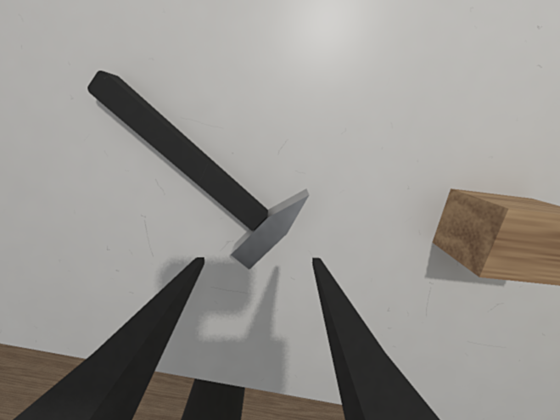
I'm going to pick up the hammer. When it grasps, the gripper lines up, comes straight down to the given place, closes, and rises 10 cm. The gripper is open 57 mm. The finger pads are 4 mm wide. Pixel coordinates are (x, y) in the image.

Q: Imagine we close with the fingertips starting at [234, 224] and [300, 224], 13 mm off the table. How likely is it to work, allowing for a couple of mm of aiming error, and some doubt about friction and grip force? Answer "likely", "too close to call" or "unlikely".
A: too close to call
